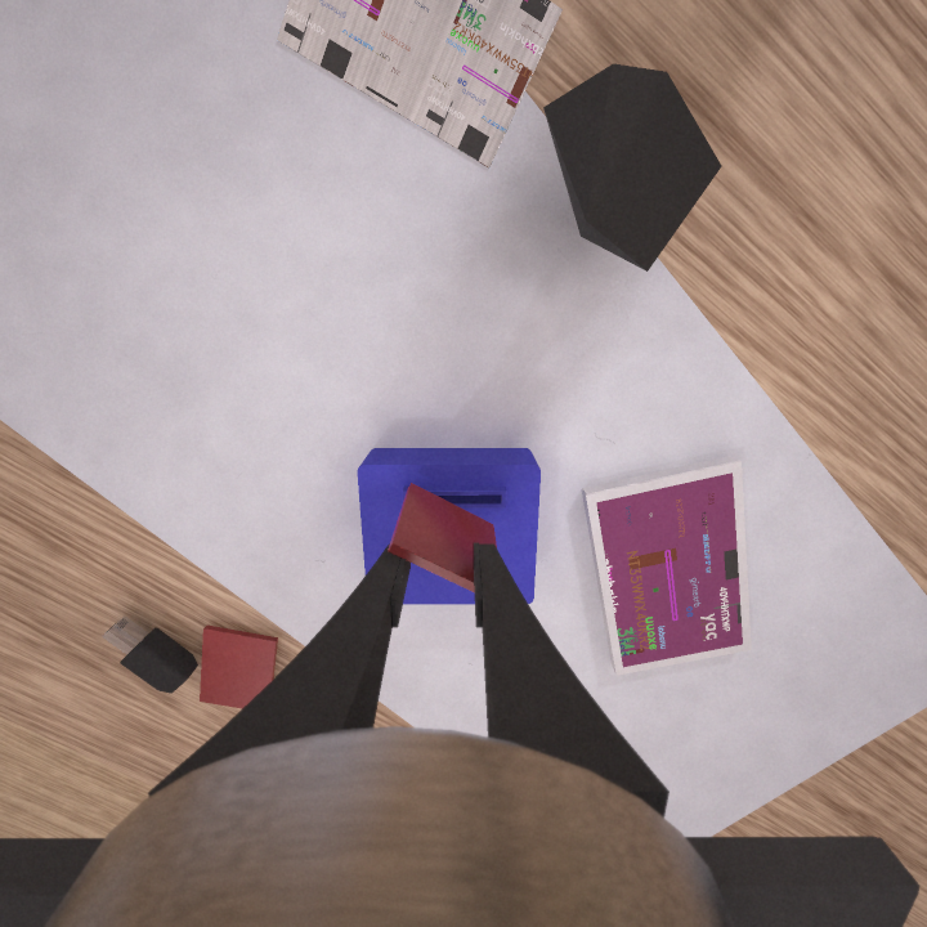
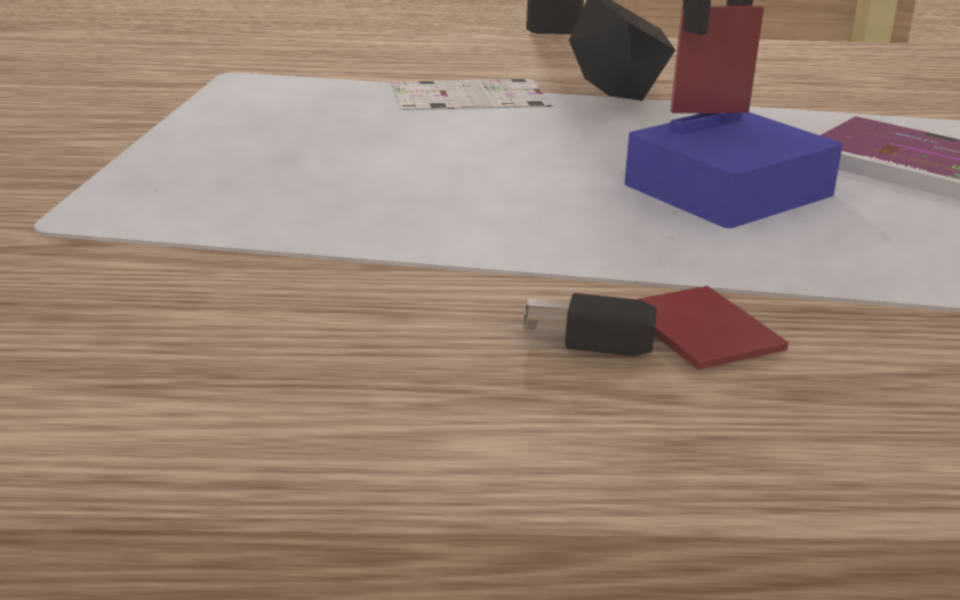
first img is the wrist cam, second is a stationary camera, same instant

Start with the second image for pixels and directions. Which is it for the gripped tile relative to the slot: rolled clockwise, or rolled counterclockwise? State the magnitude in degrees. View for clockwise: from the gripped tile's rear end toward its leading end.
Clockwise, 29°
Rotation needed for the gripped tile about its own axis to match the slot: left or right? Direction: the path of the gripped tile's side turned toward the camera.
Right
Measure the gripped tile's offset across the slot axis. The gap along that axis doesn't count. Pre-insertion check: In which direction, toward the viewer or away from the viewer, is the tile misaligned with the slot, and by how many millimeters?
Toward the viewer, 2.5 mm
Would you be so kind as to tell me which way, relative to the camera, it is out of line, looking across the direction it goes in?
Toward the camera
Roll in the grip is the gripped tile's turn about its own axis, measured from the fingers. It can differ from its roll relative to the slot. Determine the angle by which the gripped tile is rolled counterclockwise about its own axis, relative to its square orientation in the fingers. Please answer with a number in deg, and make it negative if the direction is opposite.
-29
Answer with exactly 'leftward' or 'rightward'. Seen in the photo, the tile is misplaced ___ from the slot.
rightward
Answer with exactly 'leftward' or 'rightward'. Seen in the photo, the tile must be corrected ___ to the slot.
leftward
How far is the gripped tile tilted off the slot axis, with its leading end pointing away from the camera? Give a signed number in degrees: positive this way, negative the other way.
0
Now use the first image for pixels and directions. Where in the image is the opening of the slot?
(454, 499)
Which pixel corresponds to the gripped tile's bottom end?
(451, 506)
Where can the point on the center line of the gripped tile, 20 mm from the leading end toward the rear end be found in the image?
(449, 529)
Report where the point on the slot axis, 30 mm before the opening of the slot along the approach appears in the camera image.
(453, 533)
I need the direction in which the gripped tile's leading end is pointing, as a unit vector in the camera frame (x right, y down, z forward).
[0.00, -0.31, 0.95]
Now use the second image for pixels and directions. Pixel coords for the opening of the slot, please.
(707, 114)
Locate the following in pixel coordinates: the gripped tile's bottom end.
(709, 112)
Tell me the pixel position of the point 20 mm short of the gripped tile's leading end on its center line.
(714, 70)
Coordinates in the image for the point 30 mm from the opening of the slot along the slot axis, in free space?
(715, 51)
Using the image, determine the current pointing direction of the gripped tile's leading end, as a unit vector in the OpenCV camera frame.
[-0.04, 0.89, 0.45]
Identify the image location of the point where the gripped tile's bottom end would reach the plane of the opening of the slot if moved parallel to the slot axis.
(709, 116)
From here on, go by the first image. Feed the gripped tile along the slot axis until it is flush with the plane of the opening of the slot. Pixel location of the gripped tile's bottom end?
(451, 505)
